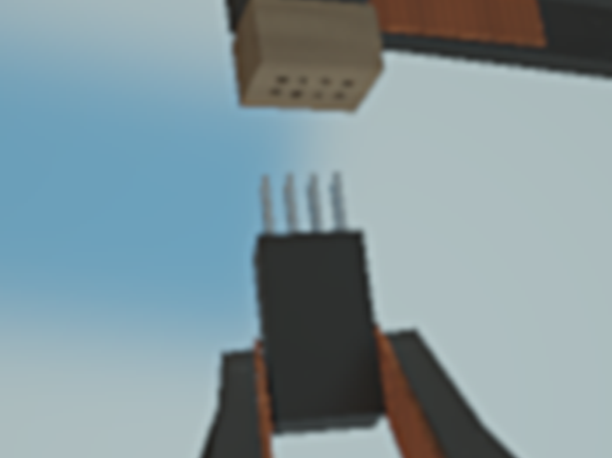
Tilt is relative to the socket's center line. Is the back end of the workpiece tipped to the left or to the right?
left

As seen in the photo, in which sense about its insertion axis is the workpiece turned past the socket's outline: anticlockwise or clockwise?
anticlockwise

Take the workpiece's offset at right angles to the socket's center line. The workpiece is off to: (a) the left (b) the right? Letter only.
a

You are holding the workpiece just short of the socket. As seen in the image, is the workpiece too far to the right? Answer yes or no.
No

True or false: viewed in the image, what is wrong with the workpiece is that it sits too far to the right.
False

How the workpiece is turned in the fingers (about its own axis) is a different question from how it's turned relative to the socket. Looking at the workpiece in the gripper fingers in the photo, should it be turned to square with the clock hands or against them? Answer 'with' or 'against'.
against

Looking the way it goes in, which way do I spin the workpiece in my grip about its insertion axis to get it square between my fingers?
Counterclockwise

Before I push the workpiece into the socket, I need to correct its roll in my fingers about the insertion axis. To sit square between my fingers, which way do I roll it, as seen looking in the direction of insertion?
Counterclockwise

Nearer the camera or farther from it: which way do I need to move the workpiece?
Farther from it.
